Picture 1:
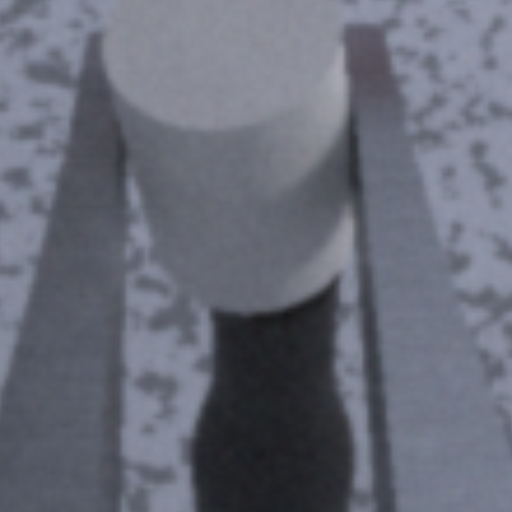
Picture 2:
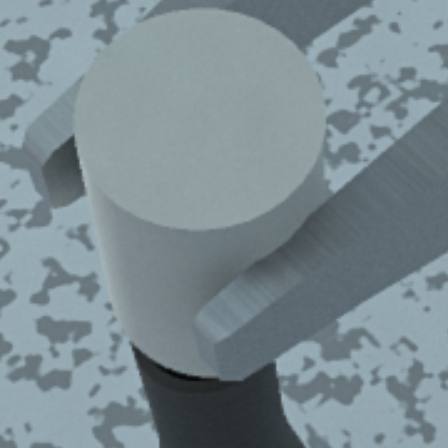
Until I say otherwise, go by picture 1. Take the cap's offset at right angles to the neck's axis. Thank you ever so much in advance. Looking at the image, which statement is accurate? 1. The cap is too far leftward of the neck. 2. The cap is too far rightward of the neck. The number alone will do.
1

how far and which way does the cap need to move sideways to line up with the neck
1.8 mm right

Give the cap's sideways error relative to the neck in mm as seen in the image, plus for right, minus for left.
-1.8 mm

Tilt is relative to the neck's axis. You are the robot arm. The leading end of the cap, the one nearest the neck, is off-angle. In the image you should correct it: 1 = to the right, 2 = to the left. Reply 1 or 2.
2

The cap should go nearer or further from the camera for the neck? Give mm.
Further, 1.6 mm.
